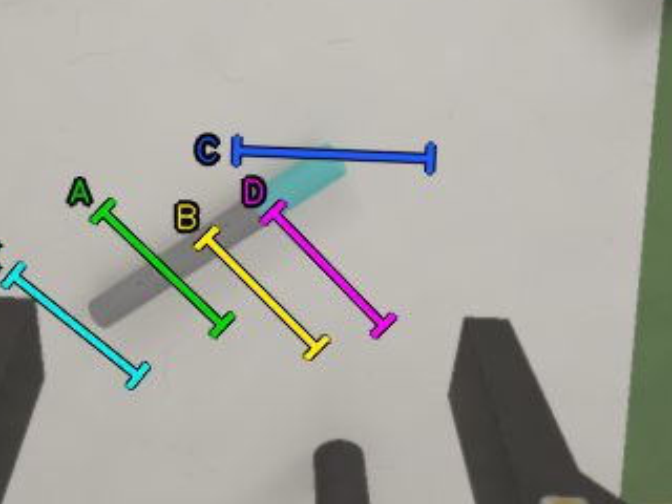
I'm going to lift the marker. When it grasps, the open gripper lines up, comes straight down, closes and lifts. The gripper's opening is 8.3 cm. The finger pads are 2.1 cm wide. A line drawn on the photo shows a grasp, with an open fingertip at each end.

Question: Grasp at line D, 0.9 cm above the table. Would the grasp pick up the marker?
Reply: No.
